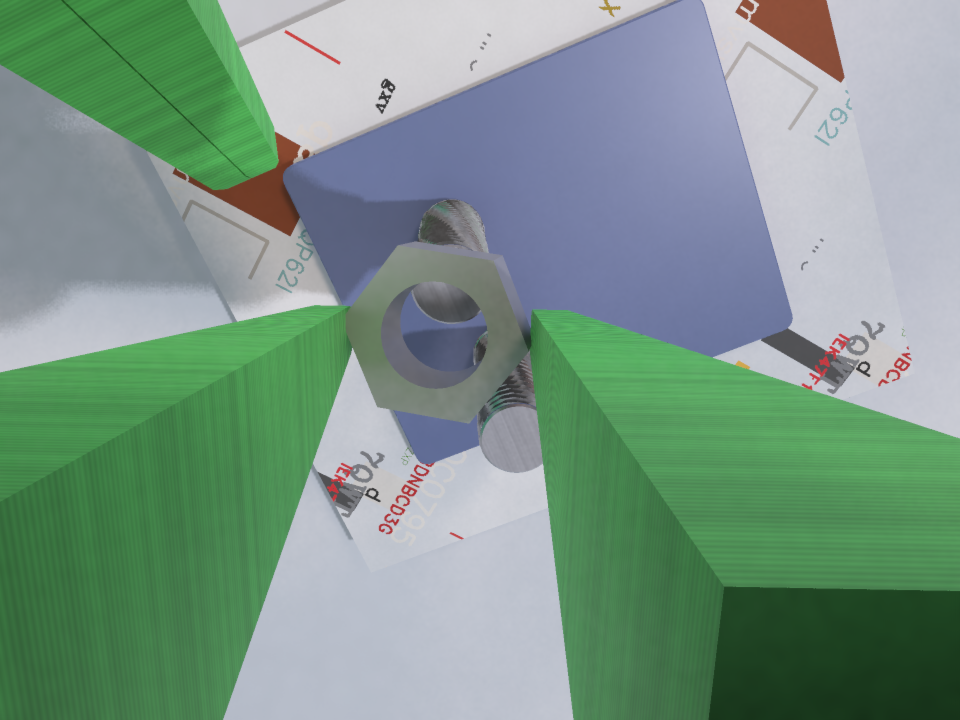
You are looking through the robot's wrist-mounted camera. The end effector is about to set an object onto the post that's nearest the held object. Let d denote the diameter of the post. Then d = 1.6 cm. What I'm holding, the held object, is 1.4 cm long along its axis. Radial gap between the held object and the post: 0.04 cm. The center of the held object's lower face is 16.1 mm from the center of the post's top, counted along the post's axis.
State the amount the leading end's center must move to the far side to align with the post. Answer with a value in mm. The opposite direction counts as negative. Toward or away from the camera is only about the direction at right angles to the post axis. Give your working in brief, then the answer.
Leading end at (448, 323), post at (451, 285)
Gap along the axis ≈ 16.1 mm
Pushed straight on, it lands at (449, 297)
Its miss has a component of 11.8 px to the far side
Scale that way ≈ 5.16 px/mm
Offset = 11.8 / 5.16 = 2.3 mm
So: -2.3

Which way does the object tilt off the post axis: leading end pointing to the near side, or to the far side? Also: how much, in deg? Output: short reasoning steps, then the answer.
Leading end at (448, 323)
10 mm back along its center line: (438, 332)
If it were straight, that would be at (448, 342)
The difference has a component of 9.6 px to the near side
At about 5.99 px/mm, that's 9.6 / 5.99 = 1.6 mm
Its back end leans asin(1.6 / 10) = 9° that way, so its leading end points to the far side
So: Far side, 9 deg

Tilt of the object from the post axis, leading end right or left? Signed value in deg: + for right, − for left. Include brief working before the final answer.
Leading end at (448, 323)
10 mm back along its center line: (438, 332)
If it were straight, that would be at (448, 342)
The difference has a component of 10.2 px left
At about 6.32 px/mm, that's 10.2 / 6.32 = 1.6 mm
Its back end leans asin(1.6 / 10) = 9° that way, so its leading end points right
So: +9
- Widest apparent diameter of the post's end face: 77 px
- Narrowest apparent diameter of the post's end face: 74 px
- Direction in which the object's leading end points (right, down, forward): [0.13, -0.18, 0.97]
